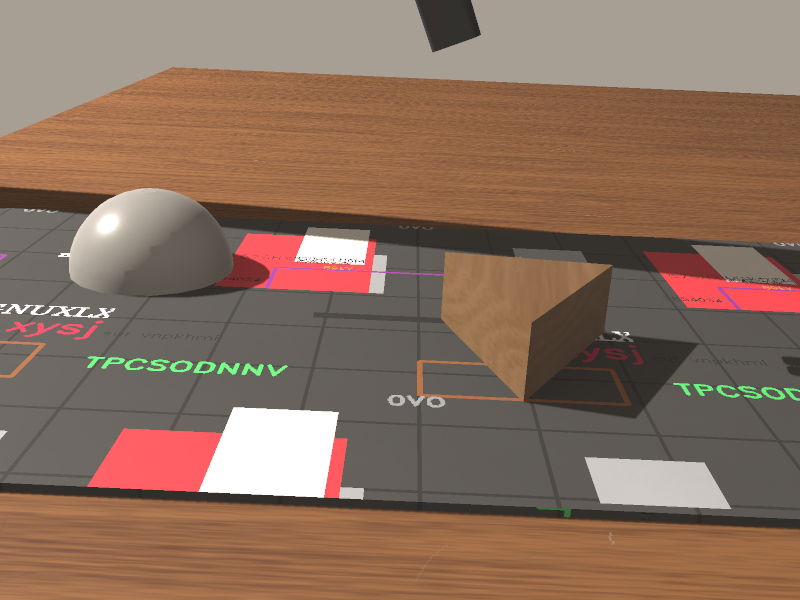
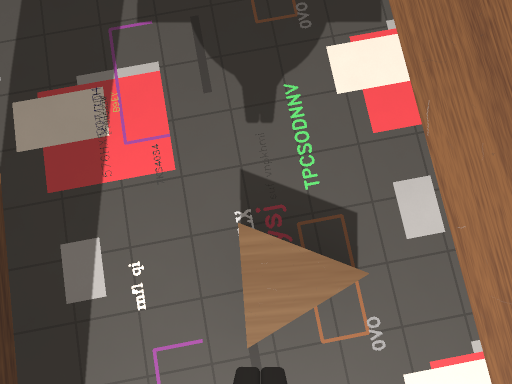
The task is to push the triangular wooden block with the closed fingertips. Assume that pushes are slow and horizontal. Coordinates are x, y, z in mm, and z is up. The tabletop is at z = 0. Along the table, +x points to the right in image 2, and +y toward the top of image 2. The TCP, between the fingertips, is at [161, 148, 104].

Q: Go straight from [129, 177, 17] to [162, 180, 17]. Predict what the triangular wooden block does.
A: It slides along with almost no turn.
